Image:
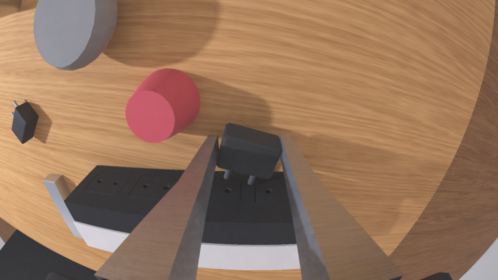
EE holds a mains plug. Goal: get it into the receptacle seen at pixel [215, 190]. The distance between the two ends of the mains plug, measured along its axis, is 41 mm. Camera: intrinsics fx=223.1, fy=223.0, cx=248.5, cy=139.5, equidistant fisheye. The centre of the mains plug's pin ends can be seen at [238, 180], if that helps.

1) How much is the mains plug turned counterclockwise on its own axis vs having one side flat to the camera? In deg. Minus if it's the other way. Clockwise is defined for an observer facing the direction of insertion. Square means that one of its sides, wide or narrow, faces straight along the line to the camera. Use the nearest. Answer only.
+9.5
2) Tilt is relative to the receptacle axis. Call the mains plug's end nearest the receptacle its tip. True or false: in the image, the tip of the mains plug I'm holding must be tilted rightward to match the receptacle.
True
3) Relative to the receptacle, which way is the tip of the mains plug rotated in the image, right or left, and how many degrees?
Left, 15.8 degrees
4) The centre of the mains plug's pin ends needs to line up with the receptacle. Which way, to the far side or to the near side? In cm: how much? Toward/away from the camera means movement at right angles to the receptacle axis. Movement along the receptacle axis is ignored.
Near side, 0.40 cm
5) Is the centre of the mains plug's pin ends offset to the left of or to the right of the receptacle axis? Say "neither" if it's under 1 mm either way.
Right
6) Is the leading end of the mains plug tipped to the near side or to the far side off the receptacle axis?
Far side
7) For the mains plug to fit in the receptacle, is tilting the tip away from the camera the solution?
No
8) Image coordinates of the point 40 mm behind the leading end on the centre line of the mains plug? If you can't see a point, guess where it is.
[253, 137]
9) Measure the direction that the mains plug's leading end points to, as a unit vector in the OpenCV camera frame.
[-0.28, 0.84, 0.47]
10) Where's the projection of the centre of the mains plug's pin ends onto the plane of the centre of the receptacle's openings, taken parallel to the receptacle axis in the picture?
[238, 185]
